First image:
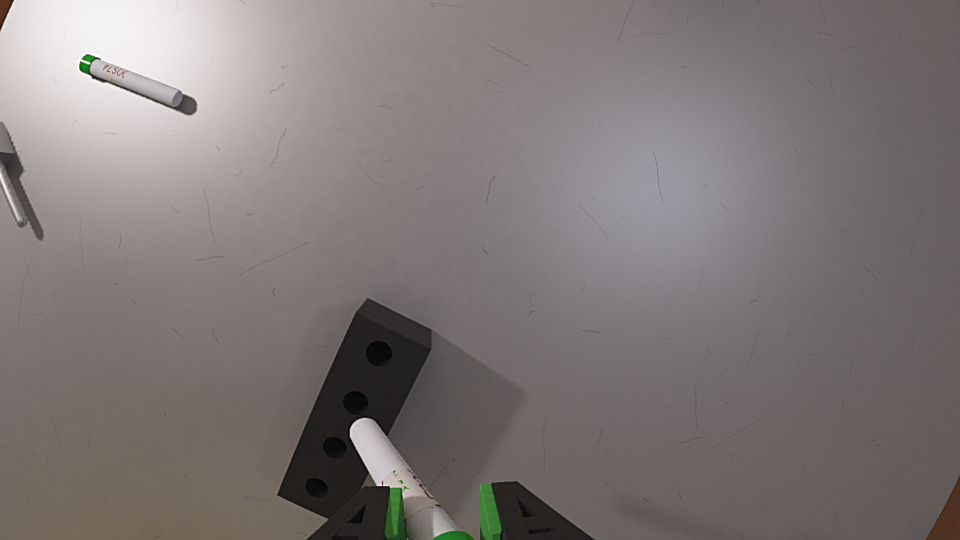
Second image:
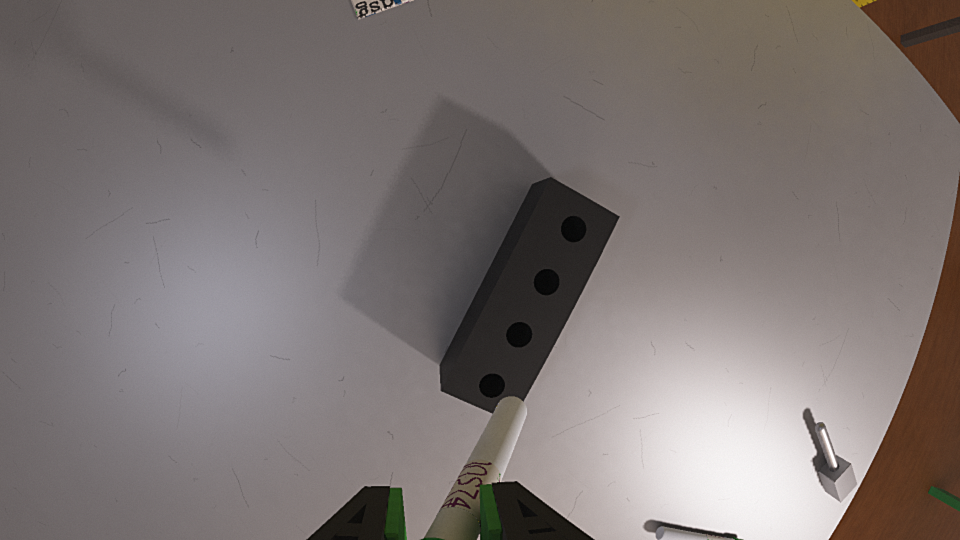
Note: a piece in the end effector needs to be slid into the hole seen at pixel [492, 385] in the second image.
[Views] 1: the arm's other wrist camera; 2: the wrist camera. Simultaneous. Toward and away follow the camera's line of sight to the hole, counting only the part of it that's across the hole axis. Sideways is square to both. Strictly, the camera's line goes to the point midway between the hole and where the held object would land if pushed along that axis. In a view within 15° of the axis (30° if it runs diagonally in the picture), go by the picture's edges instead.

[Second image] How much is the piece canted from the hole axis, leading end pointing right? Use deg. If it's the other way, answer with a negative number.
20
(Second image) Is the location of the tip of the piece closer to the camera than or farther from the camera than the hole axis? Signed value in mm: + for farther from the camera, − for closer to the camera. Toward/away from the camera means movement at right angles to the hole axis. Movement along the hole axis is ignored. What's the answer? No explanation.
-8.9
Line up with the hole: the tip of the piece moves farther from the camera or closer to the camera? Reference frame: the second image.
farther
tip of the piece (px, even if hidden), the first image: (363, 431)
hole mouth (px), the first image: (378, 353)
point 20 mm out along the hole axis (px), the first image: (372, 370)
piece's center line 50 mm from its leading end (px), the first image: (425, 523)
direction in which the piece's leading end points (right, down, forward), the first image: [-0.44, -0.04, 0.90]
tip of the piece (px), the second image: (512, 408)
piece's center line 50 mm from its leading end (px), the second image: (459, 520)
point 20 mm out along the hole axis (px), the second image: (499, 405)
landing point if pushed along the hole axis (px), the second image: (492, 361)
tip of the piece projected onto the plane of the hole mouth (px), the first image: (380, 378)
